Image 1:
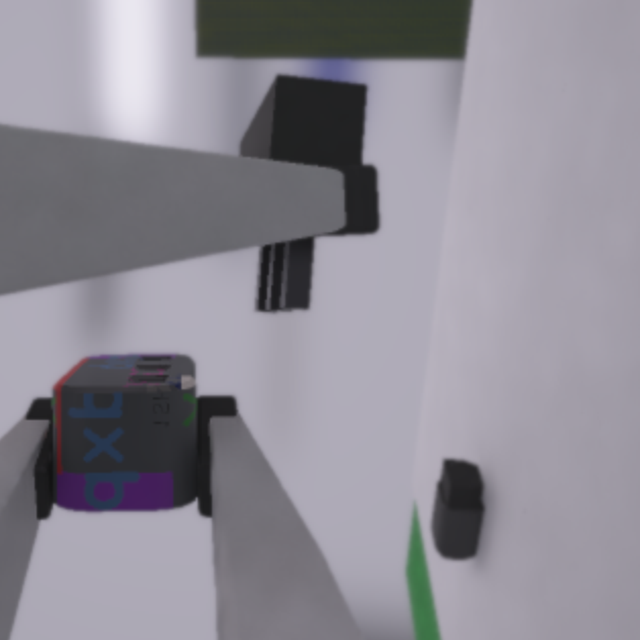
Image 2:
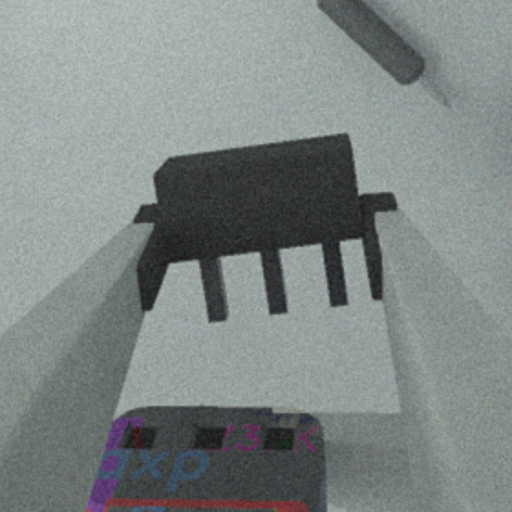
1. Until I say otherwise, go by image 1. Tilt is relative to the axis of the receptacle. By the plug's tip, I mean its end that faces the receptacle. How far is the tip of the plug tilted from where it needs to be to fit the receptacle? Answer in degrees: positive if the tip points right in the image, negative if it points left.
-6°
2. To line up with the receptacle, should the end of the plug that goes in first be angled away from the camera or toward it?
away
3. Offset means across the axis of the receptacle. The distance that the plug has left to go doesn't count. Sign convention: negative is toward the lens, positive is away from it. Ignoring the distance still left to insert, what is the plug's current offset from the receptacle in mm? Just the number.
-10
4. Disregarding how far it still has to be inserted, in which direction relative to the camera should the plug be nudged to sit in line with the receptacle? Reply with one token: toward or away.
away
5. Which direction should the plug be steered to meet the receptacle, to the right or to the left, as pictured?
It should be steered to the left.
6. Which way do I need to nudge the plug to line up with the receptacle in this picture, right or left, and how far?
Left, 21 mm
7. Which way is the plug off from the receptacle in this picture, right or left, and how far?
Right, 21 mm
